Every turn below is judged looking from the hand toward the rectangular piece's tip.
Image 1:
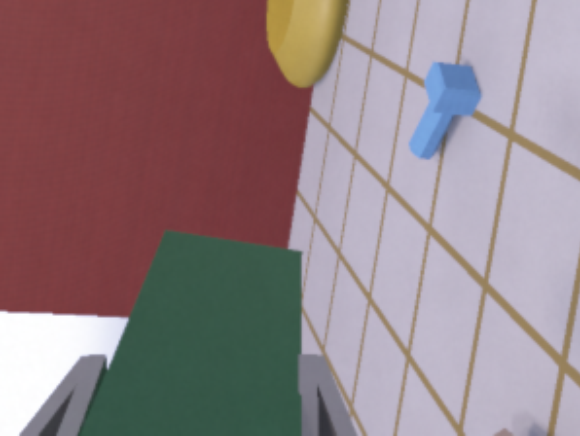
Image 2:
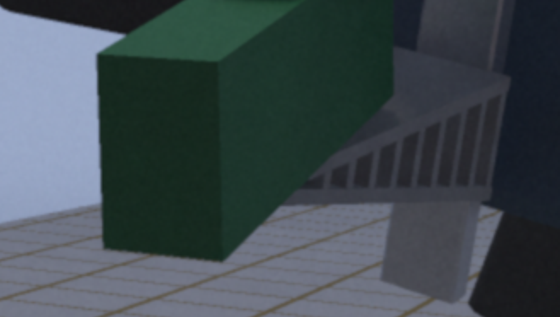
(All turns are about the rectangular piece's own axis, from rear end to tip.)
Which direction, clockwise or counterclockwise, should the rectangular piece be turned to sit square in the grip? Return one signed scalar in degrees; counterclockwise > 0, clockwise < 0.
9
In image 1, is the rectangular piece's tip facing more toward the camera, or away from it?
away
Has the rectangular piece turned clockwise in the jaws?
yes
